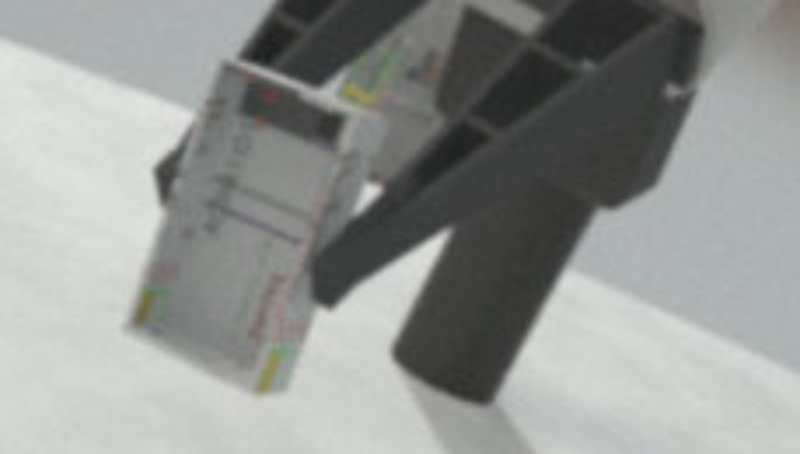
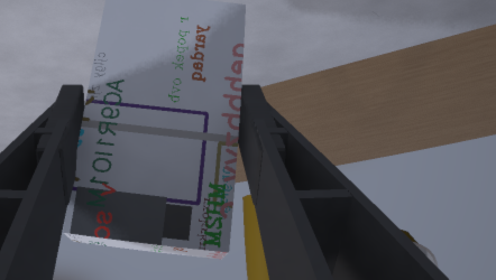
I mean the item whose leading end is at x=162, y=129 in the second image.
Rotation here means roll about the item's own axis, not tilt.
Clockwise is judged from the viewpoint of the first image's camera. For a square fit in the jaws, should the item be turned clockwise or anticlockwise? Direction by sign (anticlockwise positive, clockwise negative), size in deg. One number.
-7
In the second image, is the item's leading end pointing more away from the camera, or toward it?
Away
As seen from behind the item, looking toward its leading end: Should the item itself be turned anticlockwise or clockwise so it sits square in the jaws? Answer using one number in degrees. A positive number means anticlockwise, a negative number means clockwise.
7
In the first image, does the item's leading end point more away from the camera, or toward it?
Toward
